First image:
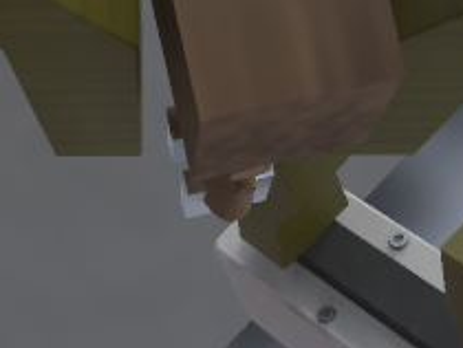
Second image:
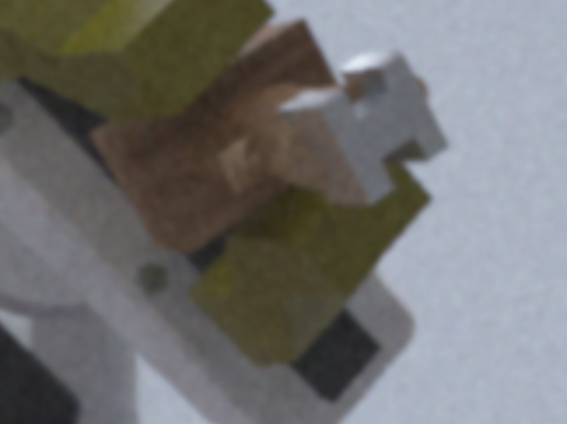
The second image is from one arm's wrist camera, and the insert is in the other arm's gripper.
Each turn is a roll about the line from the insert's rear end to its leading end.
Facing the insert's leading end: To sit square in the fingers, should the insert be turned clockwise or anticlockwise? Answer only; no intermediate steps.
anticlockwise
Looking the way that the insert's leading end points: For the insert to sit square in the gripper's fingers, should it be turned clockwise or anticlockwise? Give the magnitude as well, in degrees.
clockwise, 13°
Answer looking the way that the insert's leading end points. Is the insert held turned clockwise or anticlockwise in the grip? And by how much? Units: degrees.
anticlockwise, 13°
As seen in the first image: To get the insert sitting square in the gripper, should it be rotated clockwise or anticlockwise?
clockwise
